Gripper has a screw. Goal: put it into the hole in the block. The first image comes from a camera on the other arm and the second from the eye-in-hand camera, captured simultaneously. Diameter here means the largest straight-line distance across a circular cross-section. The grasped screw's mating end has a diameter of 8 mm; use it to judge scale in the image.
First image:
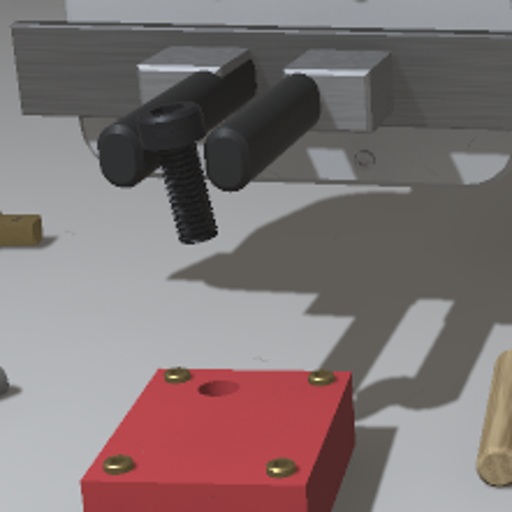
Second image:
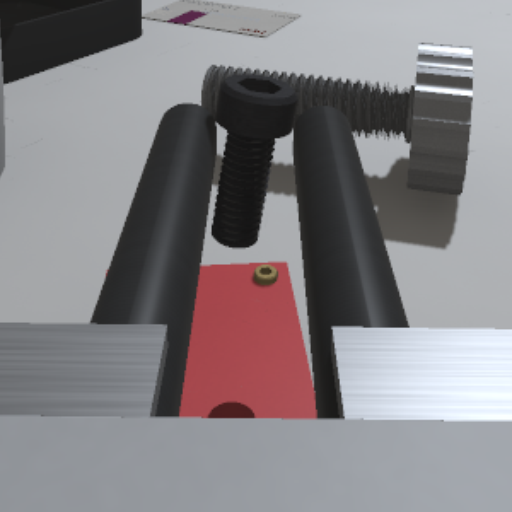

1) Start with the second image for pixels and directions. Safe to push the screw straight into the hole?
Not yet. Swing the screw's upper end 8° to the left and 2° toward the viewer, pivoting on its bottom. Move the screw 3.5 mm toward the viewer. Then guide it straight in.
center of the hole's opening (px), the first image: [218, 388]
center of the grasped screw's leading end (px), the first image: [199, 237]
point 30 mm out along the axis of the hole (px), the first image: [206, 249]
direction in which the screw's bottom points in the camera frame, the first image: [0.15, 0.90, 0.41]
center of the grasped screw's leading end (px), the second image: [234, 235]
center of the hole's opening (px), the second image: [231, 421]
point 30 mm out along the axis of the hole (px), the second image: [232, 268]
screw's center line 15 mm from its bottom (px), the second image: [248, 150]
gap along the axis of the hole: 33.5 mm
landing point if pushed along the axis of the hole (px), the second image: [232, 405]
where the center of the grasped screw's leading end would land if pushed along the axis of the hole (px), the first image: [212, 394]
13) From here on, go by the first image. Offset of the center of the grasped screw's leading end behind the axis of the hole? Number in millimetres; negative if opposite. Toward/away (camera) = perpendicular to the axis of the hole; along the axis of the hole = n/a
-3.2
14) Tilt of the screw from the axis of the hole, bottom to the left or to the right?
right
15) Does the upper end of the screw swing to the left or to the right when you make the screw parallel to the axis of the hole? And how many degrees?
9° right
